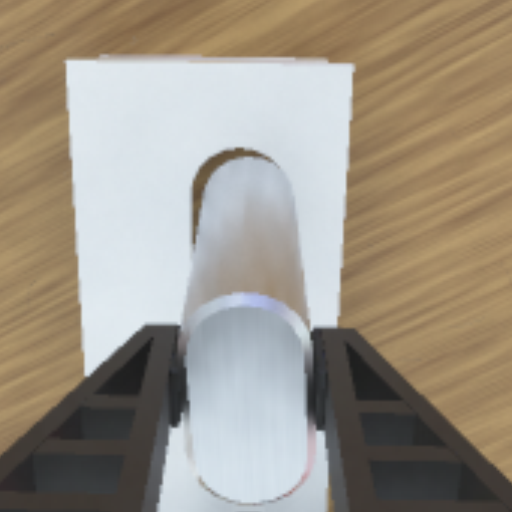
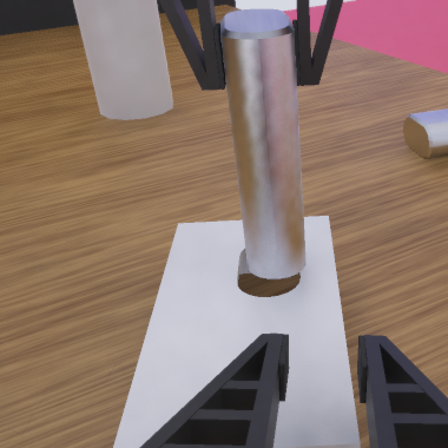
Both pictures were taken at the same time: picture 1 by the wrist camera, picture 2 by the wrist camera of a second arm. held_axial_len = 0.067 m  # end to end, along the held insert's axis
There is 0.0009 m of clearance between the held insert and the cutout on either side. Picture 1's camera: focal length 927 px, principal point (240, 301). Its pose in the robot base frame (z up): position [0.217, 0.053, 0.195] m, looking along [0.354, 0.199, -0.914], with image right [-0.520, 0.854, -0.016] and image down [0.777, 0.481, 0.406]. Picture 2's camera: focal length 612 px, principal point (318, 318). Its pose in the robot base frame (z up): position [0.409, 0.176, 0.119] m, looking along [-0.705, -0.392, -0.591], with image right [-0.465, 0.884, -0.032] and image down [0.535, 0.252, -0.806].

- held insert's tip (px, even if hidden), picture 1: (251, 235)
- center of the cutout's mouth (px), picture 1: (239, 230)
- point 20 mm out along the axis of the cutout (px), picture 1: (237, 268)
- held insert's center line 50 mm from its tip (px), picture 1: (248, 351)
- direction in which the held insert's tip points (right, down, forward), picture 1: [0.02, -0.41, 0.91]
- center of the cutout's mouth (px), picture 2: (269, 266)
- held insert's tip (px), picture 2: (275, 254)
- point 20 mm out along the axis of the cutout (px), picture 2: (263, 208)
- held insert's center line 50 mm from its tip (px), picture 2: (261, 88)
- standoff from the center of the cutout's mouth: 3.9 mm
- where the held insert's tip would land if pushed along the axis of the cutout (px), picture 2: (276, 265)
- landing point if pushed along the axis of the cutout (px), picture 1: (251, 228)

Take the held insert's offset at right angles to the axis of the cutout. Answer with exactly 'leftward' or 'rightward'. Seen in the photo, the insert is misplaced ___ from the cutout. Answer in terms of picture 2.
rightward

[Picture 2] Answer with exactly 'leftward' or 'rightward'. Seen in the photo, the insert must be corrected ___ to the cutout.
leftward

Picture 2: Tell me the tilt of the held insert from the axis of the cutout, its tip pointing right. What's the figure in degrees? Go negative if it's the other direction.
0

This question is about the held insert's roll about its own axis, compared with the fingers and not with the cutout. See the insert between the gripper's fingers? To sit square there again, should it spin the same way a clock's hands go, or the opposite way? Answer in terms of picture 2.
It should spin the same way as a clock's hands, by 4°.

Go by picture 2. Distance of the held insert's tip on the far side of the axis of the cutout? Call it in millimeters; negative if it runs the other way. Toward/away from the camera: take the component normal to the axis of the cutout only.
0.4

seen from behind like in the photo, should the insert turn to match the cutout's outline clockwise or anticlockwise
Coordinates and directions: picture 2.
clockwise

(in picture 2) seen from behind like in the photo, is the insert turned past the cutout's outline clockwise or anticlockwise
anticlockwise

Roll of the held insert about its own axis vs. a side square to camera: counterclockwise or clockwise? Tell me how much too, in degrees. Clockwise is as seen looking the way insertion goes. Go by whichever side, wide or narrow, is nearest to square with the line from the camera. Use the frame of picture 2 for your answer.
counterclockwise, 1°
